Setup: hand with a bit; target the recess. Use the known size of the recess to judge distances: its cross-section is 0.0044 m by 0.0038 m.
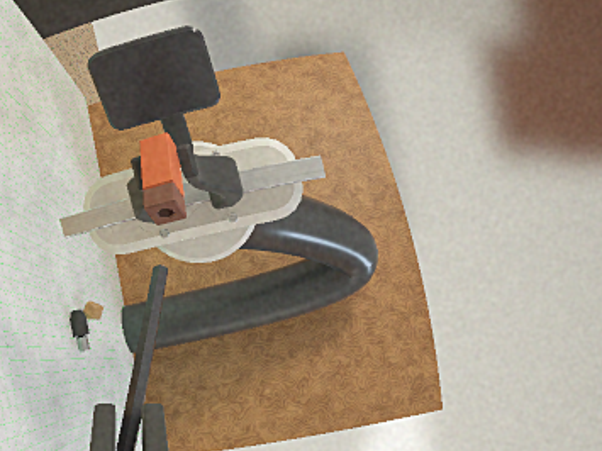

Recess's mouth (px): [165, 214]
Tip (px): [160, 269]
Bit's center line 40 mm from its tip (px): [129, 429]
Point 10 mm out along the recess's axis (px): [168, 248]
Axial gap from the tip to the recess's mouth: 15.0 mm
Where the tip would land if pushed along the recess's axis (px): [156, 216]
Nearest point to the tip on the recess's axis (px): [170, 267]
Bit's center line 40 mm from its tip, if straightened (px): [170, 441]
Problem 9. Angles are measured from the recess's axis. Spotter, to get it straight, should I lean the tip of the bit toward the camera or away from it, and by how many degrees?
Toward the camera, 13°
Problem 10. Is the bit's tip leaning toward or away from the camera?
It's leaning away from the camera.
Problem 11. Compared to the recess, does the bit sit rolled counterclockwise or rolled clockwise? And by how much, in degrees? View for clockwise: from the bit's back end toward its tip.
Can't tell exactly from this view: somewhere between 50 degrees clockwise and 5 degrees clockwise. A closer look or another angle would help.
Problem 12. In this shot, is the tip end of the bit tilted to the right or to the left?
It's tilted to the right.
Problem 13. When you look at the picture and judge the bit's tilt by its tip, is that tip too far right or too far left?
The tip is too far right.
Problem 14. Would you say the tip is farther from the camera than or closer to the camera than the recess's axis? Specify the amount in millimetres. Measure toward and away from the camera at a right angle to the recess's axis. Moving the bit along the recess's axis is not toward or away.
Farther, 0.7 mm
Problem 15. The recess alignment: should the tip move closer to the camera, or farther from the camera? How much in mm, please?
Closer, 0.7 mm
